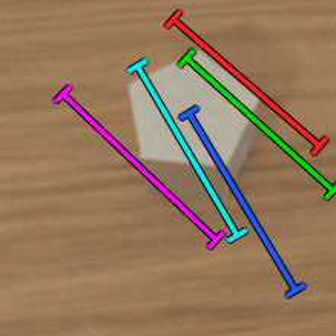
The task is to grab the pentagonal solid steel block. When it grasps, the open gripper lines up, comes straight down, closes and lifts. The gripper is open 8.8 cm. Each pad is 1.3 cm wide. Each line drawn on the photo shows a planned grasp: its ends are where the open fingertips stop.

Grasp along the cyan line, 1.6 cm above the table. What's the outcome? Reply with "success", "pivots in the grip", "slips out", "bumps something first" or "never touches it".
success
